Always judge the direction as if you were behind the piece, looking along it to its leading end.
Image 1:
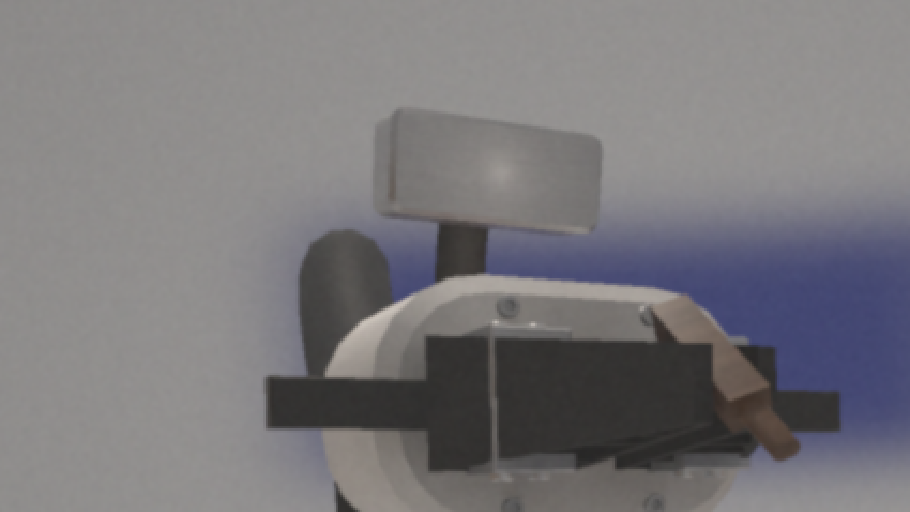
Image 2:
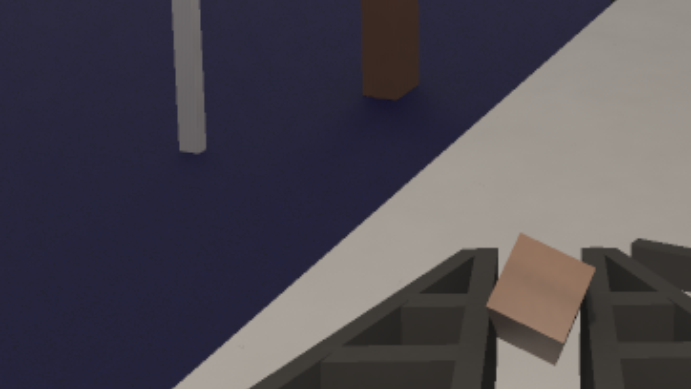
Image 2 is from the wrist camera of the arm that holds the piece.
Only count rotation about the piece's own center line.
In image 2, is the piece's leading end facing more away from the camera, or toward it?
away

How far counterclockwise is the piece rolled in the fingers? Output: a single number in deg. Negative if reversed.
-25

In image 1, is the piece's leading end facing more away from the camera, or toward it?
toward
